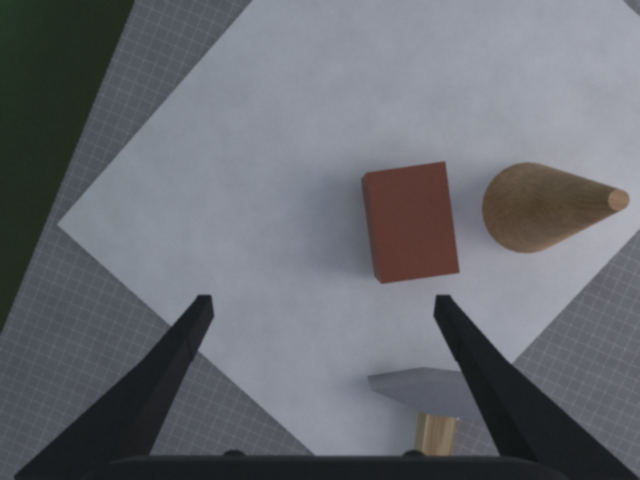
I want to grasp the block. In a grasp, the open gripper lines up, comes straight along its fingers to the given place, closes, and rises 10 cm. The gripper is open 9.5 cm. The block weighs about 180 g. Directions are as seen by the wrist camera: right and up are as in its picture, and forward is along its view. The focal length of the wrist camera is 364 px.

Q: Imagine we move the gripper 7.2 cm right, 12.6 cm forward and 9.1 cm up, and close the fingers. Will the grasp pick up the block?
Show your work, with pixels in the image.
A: Open fingertips: (353, 159) and (475, 159)
Their height above the table: 3.1 cm
Way in: clear.
The fingers overlap it by 0.9 cm from their tips.
They meet a corner or a slope.
That's too steep for friction to hold.
Answer: No.
